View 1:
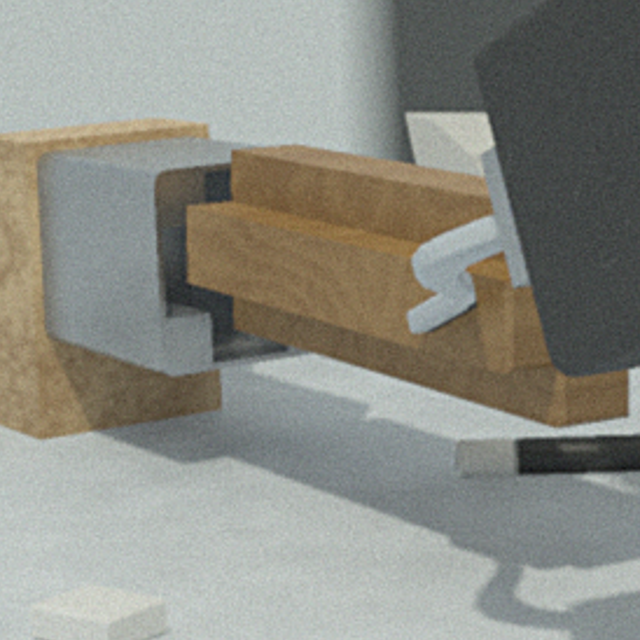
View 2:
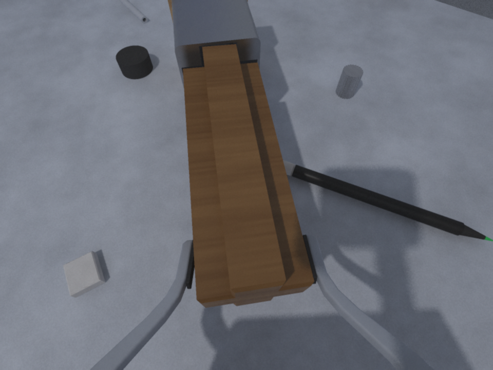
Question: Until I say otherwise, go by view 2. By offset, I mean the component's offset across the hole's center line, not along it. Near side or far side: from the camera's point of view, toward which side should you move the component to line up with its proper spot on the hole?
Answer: Far side
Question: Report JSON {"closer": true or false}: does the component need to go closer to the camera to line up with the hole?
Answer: {"closer": false}
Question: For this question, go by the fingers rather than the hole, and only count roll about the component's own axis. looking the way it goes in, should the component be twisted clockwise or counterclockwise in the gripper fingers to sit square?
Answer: counterclockwise
